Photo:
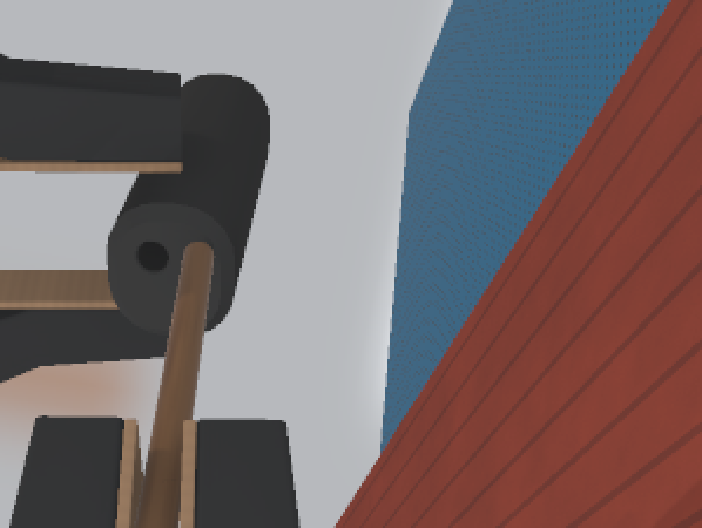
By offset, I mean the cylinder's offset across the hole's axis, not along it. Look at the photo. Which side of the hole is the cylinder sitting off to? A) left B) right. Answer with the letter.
B

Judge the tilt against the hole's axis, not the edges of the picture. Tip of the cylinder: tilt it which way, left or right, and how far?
4° to the right

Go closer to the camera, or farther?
Farther.

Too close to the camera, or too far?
Too close.

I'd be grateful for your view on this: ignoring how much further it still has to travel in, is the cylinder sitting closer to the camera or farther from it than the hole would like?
closer
